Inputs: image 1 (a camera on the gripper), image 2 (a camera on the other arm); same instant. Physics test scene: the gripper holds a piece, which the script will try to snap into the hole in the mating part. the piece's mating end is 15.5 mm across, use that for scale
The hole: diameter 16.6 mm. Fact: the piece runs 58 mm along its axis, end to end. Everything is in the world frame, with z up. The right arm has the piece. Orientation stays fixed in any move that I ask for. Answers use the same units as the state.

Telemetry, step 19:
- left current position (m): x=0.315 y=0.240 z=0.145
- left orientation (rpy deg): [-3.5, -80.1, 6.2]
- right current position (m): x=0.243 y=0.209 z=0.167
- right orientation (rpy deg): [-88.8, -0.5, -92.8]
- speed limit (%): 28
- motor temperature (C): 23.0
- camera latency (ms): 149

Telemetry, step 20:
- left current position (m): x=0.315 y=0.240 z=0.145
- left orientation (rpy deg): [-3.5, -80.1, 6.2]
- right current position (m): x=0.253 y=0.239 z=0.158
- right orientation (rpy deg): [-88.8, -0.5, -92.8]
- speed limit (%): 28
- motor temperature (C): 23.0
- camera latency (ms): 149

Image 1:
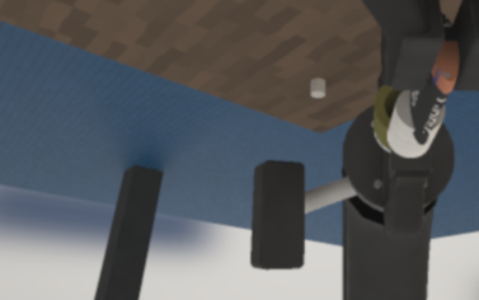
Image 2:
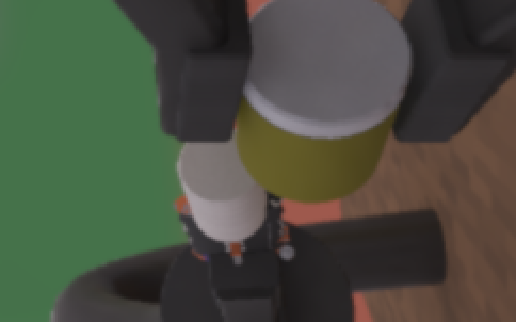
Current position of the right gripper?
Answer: x=0.253 y=0.239 z=0.158
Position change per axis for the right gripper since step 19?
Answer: x=0.010 y=0.030 z=-0.009
